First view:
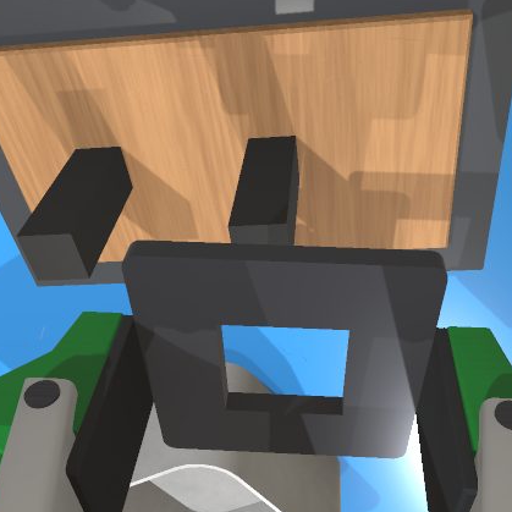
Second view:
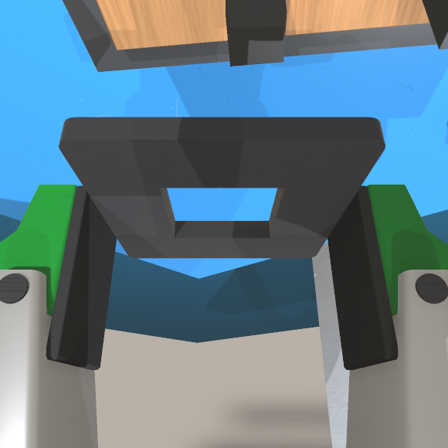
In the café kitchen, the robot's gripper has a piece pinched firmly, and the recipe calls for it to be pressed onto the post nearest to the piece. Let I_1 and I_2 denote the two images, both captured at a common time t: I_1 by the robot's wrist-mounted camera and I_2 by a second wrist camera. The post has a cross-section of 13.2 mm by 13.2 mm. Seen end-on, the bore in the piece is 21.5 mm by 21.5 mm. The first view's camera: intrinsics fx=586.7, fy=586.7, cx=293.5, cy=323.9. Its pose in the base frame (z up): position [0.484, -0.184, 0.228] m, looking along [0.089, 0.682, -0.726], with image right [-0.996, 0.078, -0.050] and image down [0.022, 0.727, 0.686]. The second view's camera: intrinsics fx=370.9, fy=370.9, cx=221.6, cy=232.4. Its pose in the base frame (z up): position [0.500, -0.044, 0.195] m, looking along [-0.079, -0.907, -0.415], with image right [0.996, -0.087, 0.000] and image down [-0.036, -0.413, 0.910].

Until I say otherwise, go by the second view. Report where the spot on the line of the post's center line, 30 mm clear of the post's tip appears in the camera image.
(262, 145)
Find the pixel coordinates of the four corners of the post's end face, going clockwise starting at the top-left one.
(225, 16), (286, 11), (283, 62), (230, 66)
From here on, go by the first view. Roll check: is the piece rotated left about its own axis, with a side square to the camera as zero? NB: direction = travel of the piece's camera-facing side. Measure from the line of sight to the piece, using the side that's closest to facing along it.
Yes
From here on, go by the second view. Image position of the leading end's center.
(222, 197)
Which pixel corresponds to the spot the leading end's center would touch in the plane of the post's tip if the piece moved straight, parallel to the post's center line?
(222, 61)
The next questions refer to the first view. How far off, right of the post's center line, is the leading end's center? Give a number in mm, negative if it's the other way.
7.3
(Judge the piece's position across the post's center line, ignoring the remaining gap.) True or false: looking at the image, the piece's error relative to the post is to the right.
True
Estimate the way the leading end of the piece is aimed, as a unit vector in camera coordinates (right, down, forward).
[0.05, -0.69, 0.73]
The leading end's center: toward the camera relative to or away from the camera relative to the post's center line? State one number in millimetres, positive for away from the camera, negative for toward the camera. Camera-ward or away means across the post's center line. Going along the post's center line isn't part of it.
-6.5
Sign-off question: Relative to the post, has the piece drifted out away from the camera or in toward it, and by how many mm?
In toward the camera, 6.5 mm
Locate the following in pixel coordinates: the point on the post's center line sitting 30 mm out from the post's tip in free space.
(246, 341)
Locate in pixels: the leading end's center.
(285, 355)
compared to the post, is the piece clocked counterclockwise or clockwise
clockwise
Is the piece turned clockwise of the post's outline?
Yes.
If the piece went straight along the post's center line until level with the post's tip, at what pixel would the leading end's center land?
(295, 229)
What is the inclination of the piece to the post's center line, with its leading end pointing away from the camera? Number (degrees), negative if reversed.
0
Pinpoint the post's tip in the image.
(260, 249)
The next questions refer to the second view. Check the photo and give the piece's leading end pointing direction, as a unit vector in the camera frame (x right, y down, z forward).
[0.00, -0.91, 0.41]
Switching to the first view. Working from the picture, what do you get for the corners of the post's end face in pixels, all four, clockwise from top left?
(227, 226), (286, 223), (291, 270), (236, 272)
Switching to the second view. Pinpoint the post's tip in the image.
(256, 40)
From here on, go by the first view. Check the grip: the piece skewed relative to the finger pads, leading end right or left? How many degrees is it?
0 degrees
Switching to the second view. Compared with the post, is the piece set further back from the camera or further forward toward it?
Further back
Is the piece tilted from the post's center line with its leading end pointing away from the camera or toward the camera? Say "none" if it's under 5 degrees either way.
none
